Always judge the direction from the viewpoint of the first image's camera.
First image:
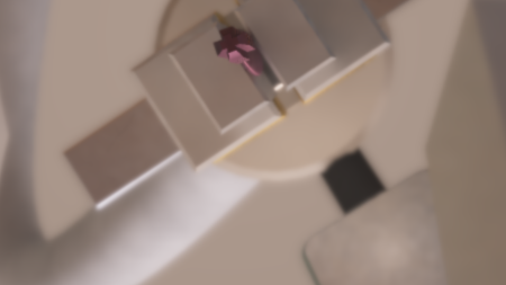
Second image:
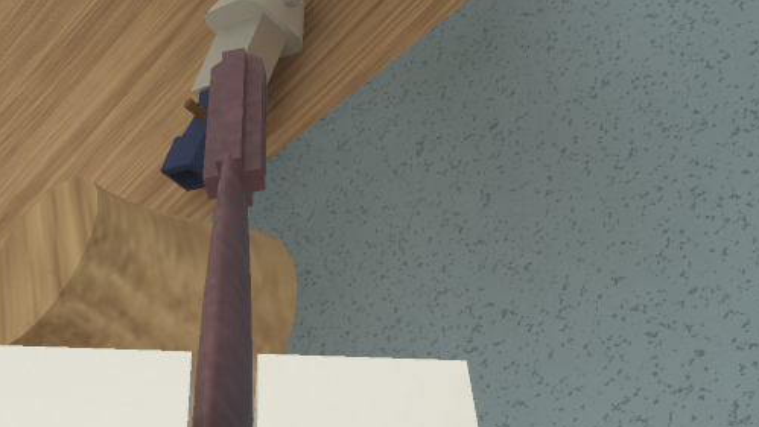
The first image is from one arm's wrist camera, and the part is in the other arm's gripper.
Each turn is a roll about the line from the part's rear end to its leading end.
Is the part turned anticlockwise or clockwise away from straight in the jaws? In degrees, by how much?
14° clockwise
